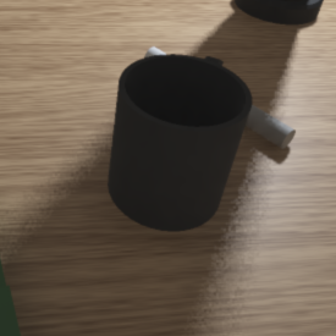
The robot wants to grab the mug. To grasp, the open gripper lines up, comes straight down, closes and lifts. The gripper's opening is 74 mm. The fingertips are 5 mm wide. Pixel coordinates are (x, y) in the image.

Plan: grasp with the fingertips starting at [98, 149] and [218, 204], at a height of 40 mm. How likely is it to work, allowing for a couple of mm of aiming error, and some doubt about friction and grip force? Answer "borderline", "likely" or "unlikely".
unlikely
